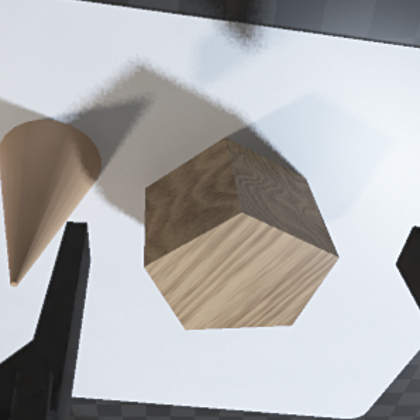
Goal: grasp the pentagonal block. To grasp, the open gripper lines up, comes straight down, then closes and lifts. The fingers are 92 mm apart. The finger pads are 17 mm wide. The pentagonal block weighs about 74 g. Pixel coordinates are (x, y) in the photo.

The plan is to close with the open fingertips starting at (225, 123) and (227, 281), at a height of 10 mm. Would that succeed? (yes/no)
yes
